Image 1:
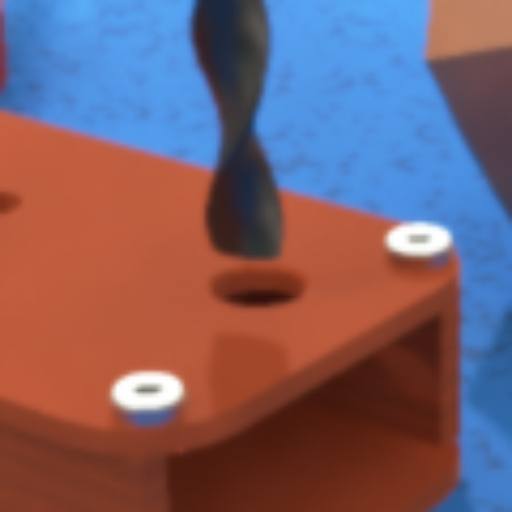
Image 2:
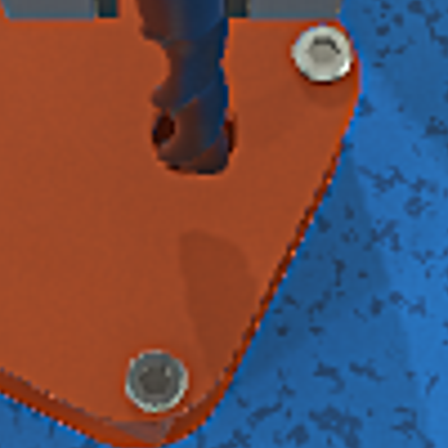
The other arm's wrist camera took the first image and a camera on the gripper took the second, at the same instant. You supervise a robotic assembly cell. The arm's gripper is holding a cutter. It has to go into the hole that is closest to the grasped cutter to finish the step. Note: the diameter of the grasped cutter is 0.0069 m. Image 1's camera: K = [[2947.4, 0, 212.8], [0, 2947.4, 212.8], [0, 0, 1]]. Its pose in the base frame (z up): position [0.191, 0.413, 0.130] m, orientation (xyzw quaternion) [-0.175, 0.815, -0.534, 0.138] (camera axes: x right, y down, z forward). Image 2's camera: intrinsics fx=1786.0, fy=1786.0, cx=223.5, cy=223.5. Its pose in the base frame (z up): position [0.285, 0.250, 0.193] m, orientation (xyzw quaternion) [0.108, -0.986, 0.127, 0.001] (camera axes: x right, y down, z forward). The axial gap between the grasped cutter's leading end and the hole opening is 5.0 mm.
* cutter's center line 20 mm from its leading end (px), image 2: [188, 92]
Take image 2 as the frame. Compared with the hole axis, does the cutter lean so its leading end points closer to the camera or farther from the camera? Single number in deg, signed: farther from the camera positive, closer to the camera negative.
1
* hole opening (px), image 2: [194, 133]
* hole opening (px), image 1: [259, 285]
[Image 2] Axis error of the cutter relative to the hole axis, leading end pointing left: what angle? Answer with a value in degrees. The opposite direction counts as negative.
-2
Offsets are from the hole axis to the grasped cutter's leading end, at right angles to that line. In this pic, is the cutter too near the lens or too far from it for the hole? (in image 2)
Too near
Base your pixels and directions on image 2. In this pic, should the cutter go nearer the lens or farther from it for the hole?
Farther
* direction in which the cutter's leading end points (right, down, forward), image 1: [0.07, 0.92, 0.39]
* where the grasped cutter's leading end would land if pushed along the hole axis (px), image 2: [192, 171]
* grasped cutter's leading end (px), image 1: [246, 251]
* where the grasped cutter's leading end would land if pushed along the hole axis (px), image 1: [248, 303]
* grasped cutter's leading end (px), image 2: [193, 156]
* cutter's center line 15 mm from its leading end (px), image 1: [234, 91]
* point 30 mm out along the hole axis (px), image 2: [198, 27]
